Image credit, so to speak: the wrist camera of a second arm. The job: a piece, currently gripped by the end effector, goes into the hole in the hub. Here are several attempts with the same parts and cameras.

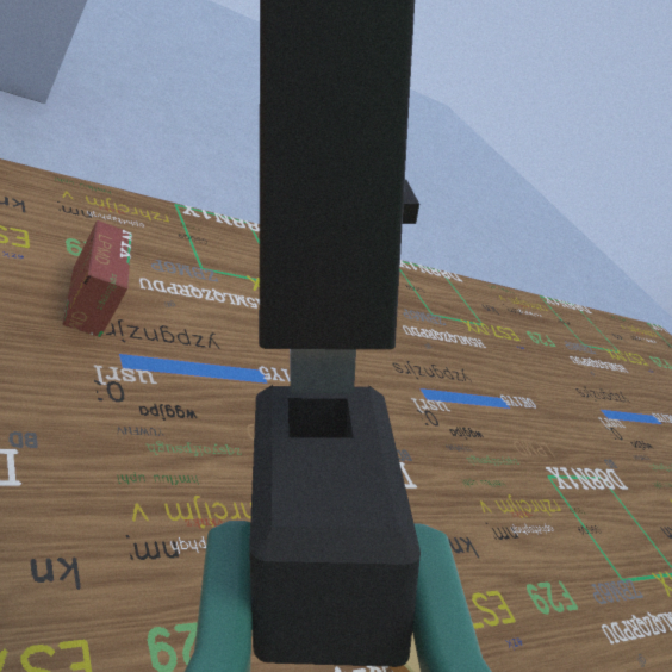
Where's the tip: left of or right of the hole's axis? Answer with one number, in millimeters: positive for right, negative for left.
0.0
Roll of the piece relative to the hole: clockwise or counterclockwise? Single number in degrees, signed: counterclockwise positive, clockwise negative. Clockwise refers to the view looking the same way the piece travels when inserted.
0.0
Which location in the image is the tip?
(320, 375)

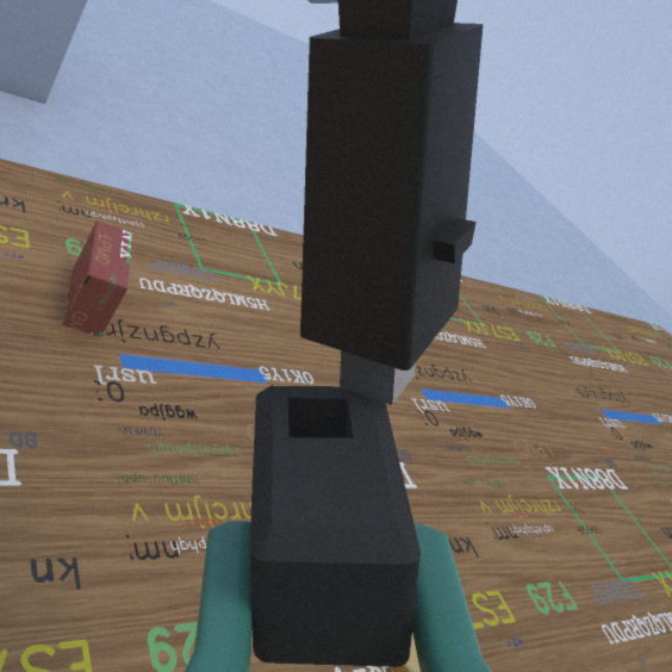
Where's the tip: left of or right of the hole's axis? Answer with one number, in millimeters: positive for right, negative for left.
7.6
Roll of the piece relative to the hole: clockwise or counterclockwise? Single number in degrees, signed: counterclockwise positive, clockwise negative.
-31.9
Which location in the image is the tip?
(377, 382)

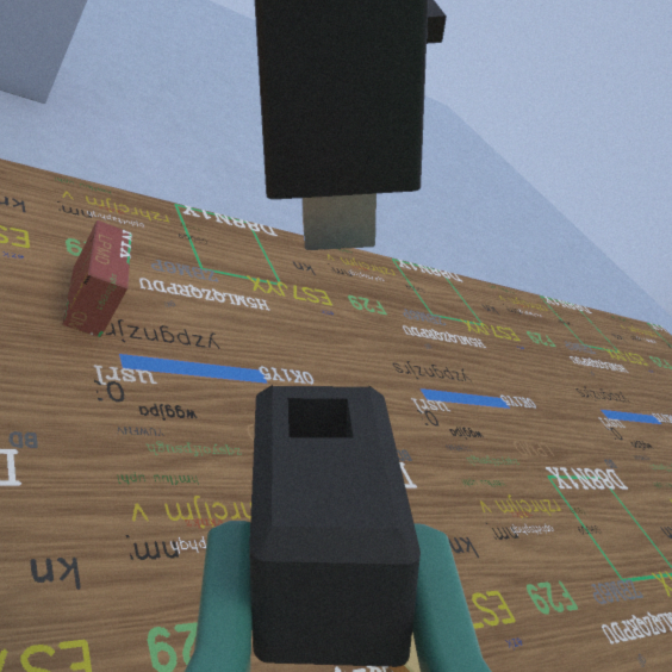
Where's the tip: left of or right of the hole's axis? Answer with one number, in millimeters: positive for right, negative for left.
1.6
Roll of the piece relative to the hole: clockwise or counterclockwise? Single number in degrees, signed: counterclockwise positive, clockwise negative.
0.0
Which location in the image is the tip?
(337, 230)

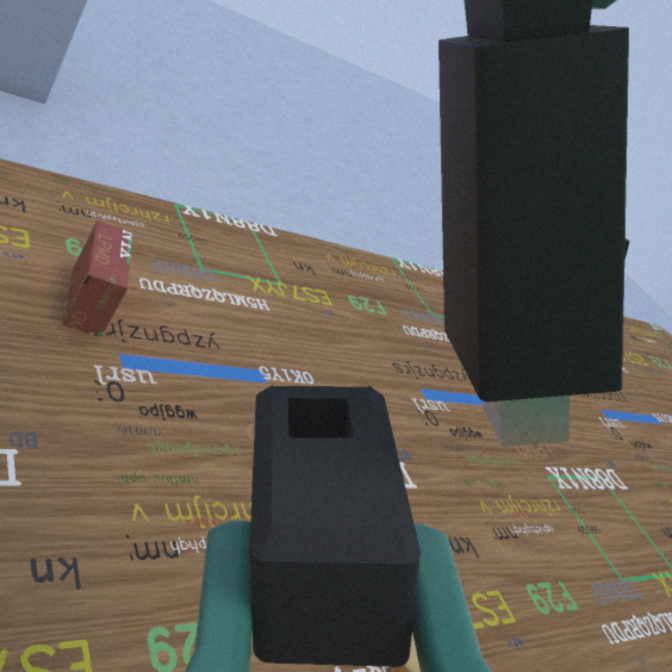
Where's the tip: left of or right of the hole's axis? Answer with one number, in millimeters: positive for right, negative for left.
25.3
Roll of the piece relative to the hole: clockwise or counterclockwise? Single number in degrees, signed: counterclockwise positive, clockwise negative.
0.0
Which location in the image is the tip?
(523, 426)

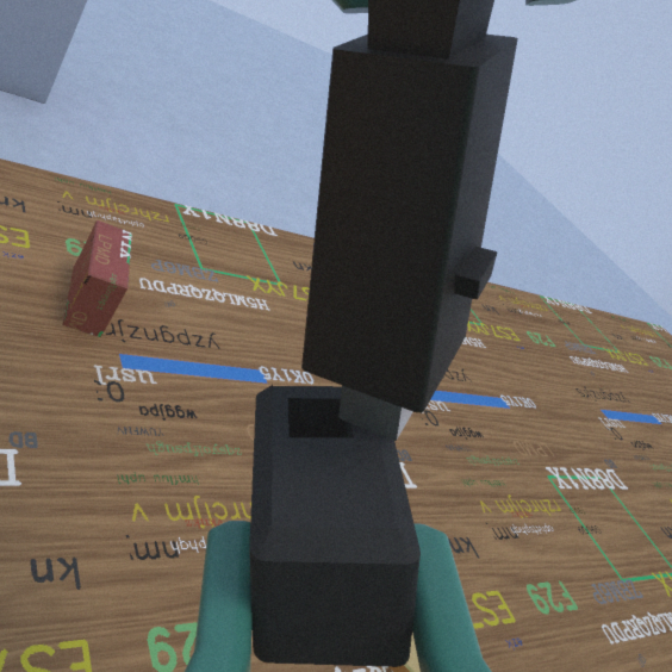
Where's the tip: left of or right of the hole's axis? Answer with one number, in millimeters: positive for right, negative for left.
7.6
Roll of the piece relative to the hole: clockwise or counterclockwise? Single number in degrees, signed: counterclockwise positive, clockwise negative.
-28.6
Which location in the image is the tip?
(378, 413)

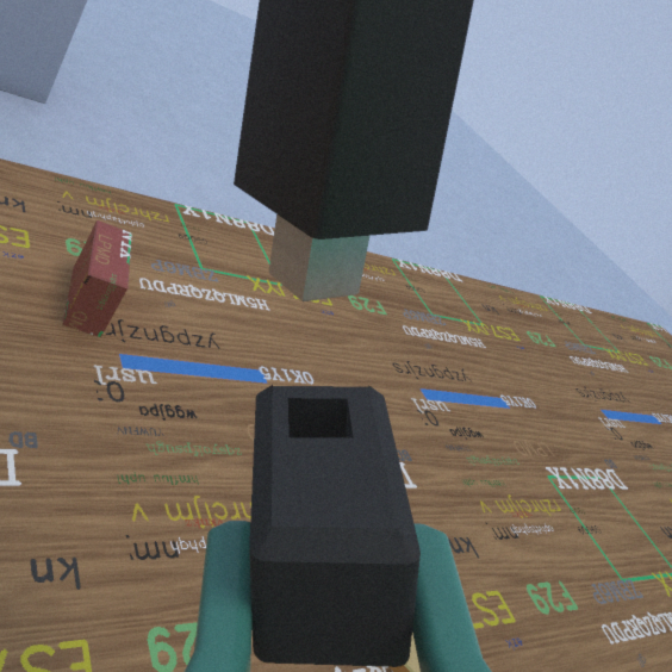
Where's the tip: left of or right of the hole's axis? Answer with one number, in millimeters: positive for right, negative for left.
-1.1
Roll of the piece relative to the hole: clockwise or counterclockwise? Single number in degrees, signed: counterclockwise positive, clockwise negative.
29.6
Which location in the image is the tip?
(312, 284)

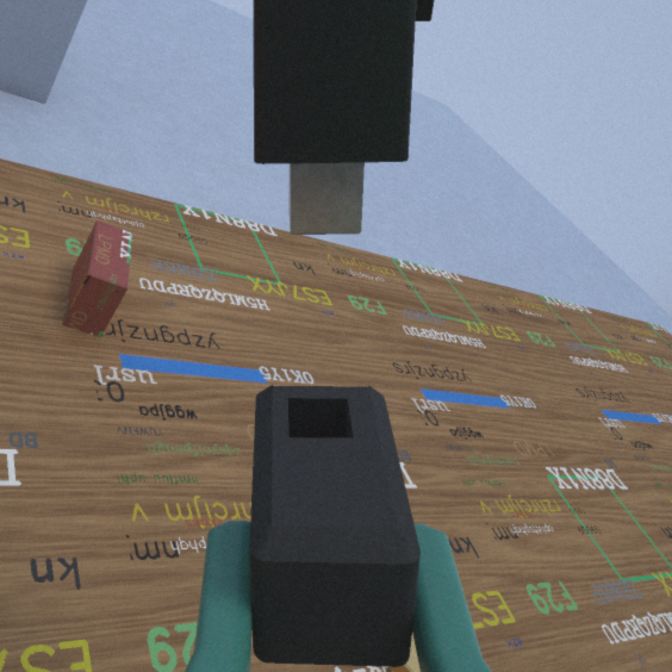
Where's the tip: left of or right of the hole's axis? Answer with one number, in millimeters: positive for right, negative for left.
0.0
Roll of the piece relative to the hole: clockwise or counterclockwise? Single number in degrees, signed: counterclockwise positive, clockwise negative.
0.0
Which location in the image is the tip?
(323, 221)

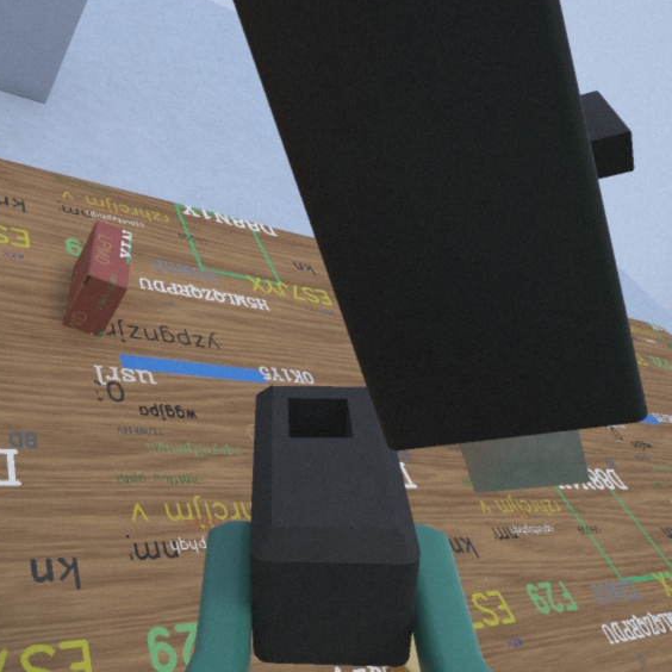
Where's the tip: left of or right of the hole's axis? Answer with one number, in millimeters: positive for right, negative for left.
19.5
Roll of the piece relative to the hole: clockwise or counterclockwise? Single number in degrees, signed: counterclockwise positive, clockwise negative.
-10.9
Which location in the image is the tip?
(524, 451)
